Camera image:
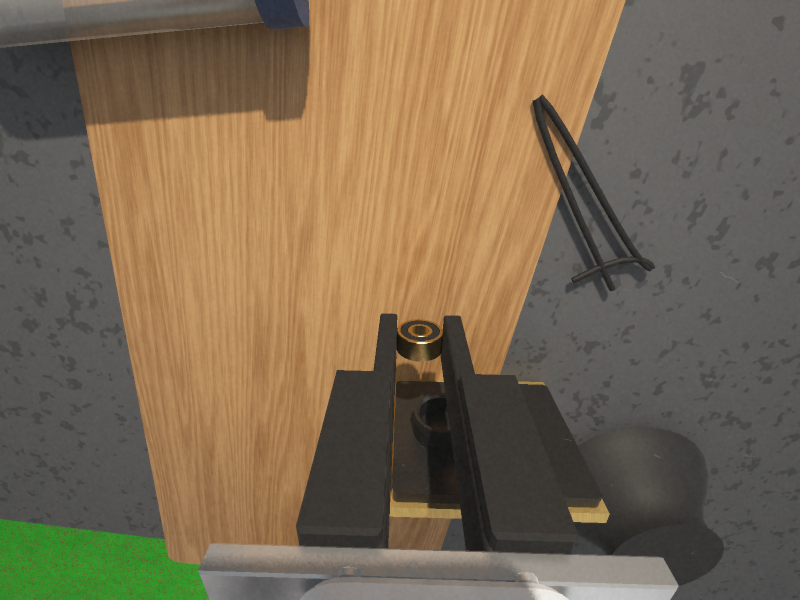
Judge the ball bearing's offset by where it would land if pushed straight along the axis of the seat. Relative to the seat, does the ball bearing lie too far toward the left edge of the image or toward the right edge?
It lies too far toward the left edge.
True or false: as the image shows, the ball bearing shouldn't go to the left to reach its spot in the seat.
True
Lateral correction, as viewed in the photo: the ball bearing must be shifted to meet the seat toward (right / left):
Right
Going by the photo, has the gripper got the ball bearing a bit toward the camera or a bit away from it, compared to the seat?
A bit away from the camera, 7.1 mm.
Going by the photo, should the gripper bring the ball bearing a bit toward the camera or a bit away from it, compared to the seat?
A bit toward the camera, 7.1 mm.
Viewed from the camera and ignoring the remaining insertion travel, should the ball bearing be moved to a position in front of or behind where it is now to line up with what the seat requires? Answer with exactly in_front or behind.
in_front
